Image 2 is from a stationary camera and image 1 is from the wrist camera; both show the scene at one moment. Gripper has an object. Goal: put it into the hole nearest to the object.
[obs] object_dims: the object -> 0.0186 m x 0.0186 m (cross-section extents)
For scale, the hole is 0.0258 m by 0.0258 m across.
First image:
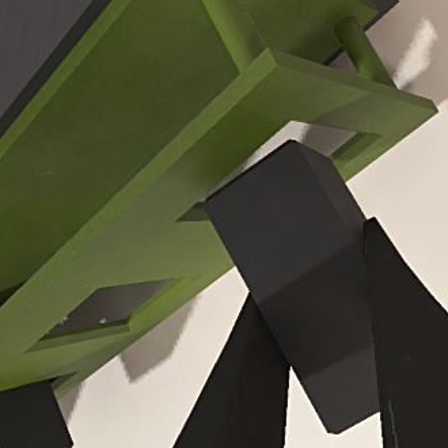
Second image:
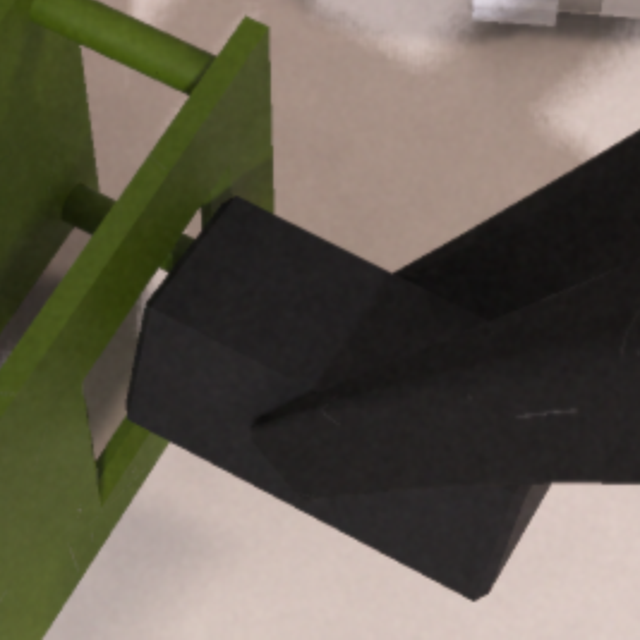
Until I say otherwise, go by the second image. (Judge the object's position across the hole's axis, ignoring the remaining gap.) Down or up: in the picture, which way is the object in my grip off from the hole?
up
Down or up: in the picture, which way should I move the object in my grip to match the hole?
down
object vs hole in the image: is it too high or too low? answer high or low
high
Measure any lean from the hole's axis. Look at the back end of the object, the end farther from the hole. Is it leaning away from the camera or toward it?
Away
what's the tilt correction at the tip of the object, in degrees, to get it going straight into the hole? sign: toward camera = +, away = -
-3°
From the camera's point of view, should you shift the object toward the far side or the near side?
The far side
